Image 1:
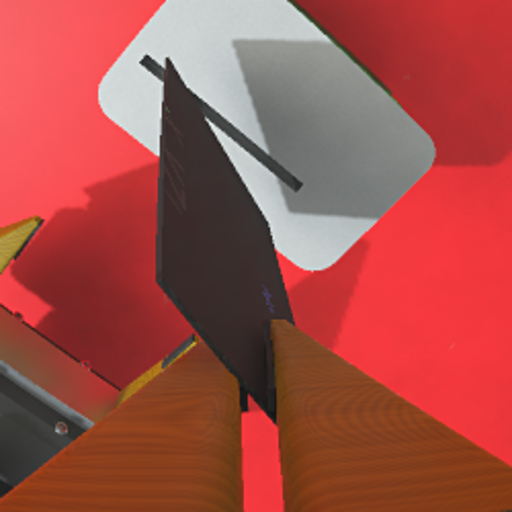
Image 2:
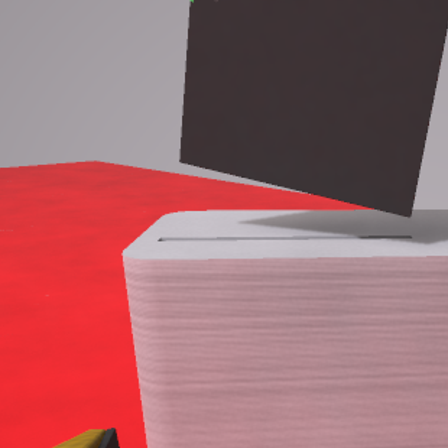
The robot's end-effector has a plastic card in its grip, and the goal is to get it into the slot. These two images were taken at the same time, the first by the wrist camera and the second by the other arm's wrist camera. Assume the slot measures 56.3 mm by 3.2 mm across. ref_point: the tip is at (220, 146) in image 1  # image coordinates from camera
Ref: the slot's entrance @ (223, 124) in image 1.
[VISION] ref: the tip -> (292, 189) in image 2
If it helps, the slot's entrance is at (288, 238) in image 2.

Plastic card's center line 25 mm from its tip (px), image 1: (227, 194)
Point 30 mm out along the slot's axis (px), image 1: (219, 159)
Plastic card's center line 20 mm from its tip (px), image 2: (304, 93)
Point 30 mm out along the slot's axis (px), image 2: (282, 97)
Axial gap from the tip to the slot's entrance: 11.3 mm
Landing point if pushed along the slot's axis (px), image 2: (294, 240)
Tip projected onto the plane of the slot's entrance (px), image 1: (221, 133)
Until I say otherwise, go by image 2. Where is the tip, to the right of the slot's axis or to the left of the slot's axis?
Right
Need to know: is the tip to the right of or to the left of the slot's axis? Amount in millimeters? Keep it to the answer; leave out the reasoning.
1.3 mm right
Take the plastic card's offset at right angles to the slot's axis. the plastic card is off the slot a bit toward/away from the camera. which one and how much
toward, 2.3 mm
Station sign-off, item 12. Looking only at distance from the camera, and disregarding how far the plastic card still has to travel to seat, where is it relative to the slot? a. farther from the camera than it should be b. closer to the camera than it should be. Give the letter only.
b
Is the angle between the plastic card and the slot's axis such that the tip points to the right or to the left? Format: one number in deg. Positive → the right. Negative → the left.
-9
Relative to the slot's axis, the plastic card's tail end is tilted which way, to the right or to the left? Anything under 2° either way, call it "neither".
Right
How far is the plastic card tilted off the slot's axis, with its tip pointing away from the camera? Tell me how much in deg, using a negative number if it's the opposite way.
+3
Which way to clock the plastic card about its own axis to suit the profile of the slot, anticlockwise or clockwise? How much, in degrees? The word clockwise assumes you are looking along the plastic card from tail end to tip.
21° anticlockwise
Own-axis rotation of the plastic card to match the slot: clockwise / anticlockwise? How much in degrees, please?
21° anticlockwise
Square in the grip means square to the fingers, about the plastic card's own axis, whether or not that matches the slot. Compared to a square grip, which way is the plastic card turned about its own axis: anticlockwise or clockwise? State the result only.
Anticlockwise
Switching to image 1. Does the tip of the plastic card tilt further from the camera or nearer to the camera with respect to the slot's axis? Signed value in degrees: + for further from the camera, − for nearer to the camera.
-7
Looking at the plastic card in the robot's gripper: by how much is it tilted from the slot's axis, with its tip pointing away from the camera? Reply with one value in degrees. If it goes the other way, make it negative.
-7
